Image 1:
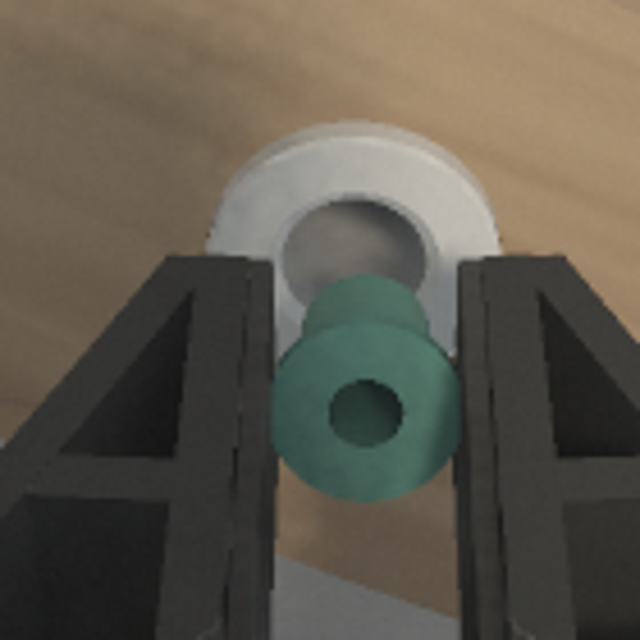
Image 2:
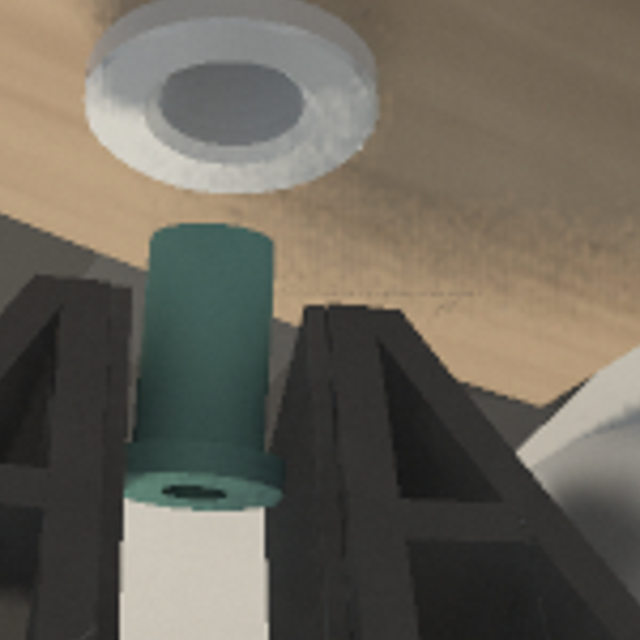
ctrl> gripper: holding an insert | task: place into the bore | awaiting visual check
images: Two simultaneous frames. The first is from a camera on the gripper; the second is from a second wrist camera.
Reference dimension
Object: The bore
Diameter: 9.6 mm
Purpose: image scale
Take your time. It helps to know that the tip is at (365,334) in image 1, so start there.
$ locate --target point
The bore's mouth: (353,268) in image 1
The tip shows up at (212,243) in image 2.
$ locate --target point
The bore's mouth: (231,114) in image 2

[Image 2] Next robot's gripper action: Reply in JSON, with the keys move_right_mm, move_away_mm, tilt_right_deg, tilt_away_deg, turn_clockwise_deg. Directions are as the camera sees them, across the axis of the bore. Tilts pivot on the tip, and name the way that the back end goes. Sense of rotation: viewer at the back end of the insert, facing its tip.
{"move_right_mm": 0.8, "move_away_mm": -0.5, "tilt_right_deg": 2, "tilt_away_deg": -14, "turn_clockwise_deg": 0}
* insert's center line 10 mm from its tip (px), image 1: (365,380)
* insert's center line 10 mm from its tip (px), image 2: (201,395)
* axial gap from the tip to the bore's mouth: 10 mm
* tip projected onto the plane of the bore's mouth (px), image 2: (218,118)
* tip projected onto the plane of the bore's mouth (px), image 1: (365,260)
